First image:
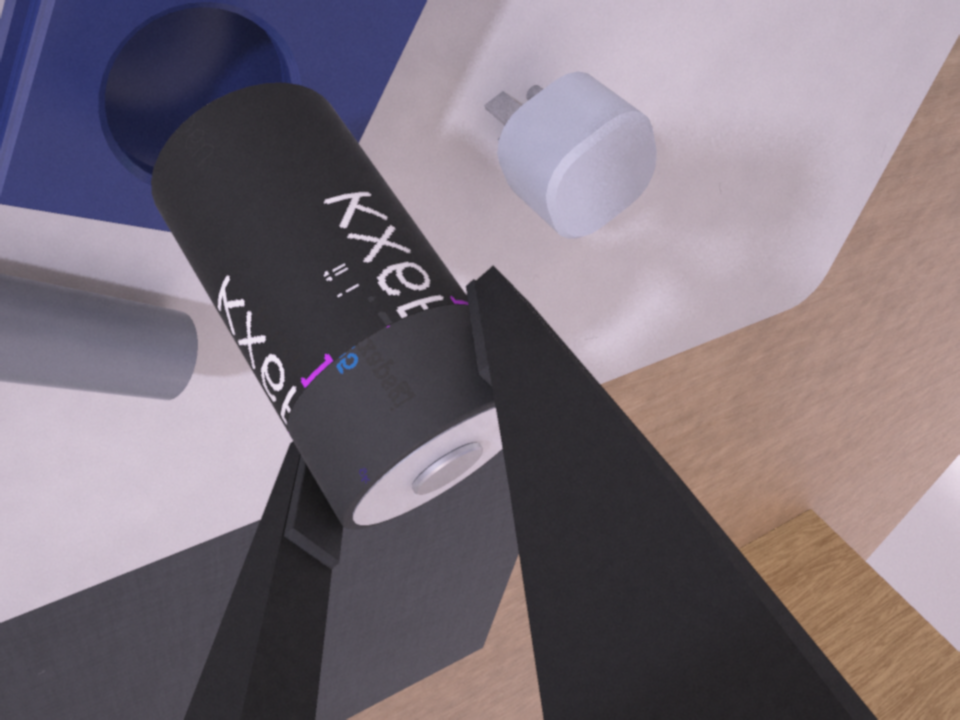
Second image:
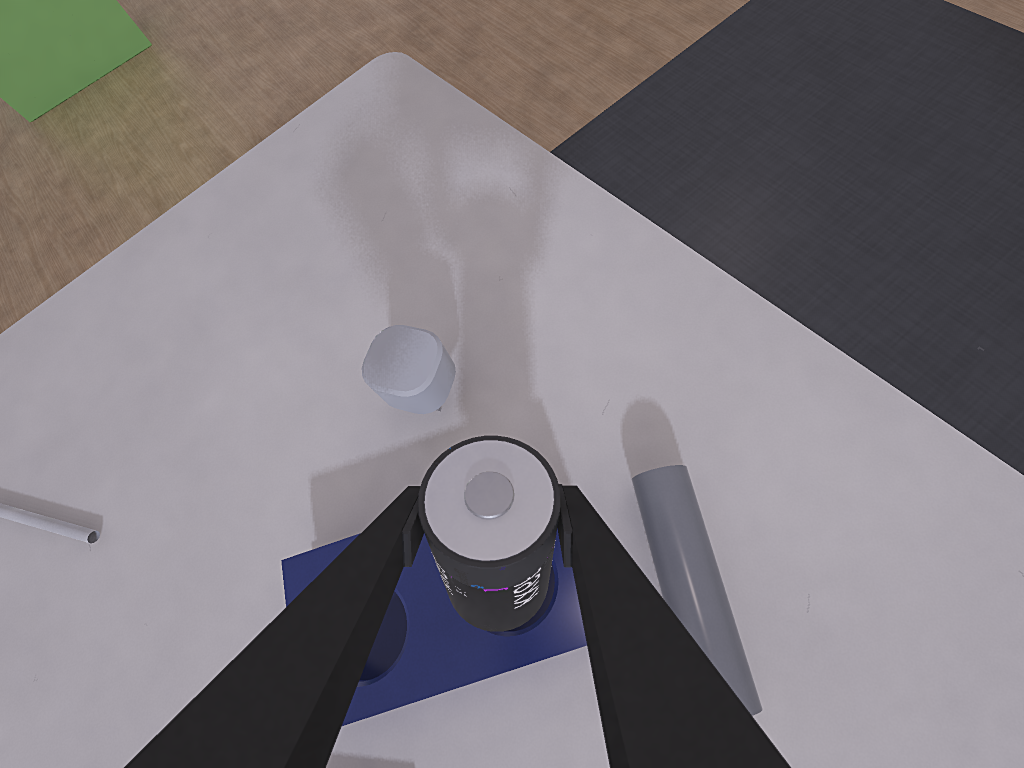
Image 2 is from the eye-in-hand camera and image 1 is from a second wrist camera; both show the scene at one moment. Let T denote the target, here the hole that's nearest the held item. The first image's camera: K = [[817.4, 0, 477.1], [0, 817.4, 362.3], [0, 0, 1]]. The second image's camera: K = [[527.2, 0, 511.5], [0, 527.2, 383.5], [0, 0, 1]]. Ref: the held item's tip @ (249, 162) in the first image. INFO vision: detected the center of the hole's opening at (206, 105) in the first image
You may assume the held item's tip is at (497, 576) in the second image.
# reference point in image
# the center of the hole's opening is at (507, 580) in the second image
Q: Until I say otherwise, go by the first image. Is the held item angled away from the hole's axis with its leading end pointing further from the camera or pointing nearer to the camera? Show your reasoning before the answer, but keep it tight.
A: If it were straight, the held item would be seen about 36° from end-on
It's seen about 52° from end-on
Its tail end leans 52 - 36 = 16° further from the camera, so its leading end points nearer to the camera
Answer: Nearer

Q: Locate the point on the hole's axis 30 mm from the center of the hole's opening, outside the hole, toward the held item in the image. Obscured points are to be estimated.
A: (274, 194)

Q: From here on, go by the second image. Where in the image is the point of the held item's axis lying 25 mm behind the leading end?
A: (494, 550)

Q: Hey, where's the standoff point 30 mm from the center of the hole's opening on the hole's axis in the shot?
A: (491, 575)

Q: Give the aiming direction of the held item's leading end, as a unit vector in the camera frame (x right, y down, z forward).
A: [0.01, 0.60, 0.80]

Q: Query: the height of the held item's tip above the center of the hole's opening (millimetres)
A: 19.7

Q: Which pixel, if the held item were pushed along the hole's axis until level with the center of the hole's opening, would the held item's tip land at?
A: (507, 579)

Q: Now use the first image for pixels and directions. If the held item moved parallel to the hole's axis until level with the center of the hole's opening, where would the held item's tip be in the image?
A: (206, 106)
